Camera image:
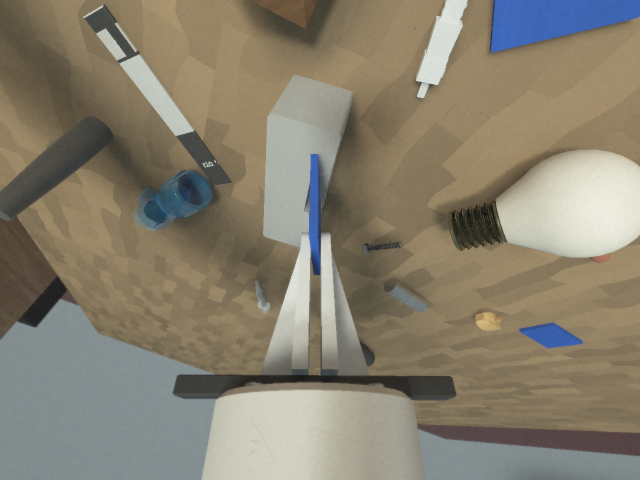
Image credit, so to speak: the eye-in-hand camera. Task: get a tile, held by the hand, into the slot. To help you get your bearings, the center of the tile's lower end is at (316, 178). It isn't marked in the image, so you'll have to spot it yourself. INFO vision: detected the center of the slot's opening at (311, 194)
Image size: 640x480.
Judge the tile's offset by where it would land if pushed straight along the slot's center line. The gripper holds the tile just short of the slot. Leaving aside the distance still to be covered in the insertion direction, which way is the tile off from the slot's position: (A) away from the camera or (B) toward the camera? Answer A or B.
B
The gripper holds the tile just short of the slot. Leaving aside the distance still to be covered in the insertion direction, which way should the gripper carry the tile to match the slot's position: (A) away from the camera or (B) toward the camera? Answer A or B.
A
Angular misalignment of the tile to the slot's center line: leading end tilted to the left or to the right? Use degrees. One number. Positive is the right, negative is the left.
-13
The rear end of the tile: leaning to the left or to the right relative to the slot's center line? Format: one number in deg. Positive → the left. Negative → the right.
-13
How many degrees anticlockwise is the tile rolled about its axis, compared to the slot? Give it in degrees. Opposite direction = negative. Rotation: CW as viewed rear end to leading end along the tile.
13
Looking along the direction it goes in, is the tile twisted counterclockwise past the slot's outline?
Yes.
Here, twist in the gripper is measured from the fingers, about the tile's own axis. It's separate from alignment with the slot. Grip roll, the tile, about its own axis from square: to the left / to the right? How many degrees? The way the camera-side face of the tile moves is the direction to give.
left, 3 degrees
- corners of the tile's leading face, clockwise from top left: (310, 153), (318, 153), (320, 199), (314, 200)
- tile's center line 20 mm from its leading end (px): (315, 208)
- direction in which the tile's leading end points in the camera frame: [0.00, -0.81, 0.59]
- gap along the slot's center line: 4.1 mm
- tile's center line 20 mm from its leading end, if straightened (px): (306, 206)
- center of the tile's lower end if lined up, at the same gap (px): (309, 199)
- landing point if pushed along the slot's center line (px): (318, 173)
